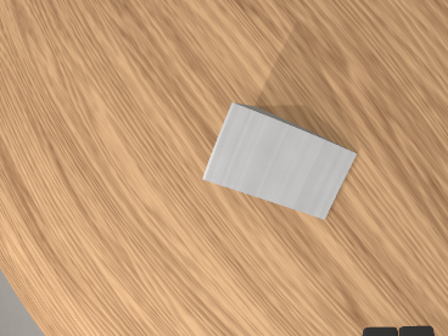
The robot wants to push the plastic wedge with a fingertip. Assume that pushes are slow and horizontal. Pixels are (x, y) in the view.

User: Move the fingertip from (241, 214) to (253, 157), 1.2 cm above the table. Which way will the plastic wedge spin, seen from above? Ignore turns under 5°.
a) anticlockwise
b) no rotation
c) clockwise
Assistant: c
